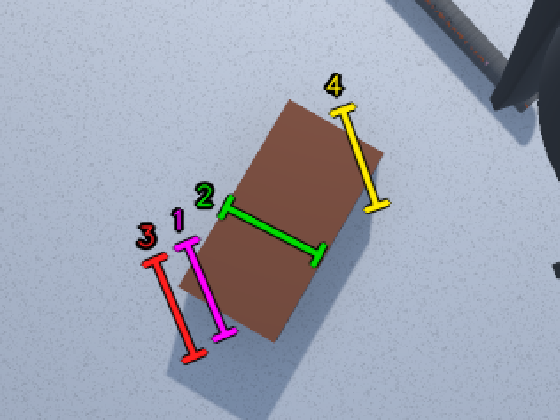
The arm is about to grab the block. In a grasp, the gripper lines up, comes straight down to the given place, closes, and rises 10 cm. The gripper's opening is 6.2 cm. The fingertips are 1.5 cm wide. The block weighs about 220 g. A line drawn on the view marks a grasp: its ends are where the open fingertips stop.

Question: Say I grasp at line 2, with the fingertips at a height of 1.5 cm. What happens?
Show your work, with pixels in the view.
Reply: Open fingertips: (226, 207) and (318, 254)
Way in: a finger hits the block at (313, 264).
Answer: A finger hits the block on the way in.
